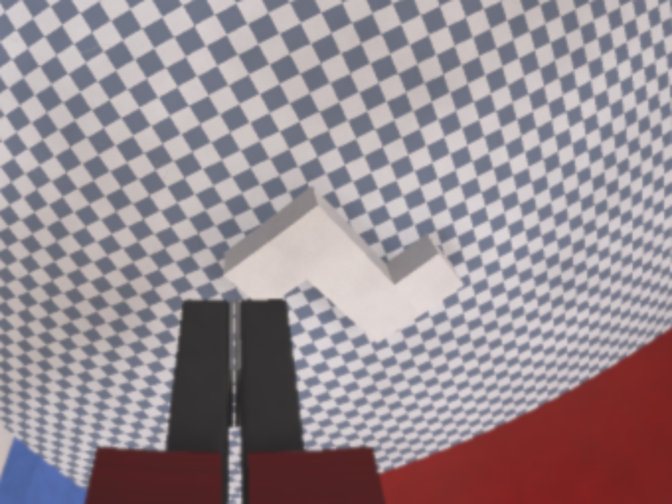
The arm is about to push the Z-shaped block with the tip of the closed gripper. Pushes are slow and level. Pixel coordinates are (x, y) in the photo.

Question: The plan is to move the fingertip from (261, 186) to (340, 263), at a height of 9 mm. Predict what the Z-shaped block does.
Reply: It slides along with almost no turn.
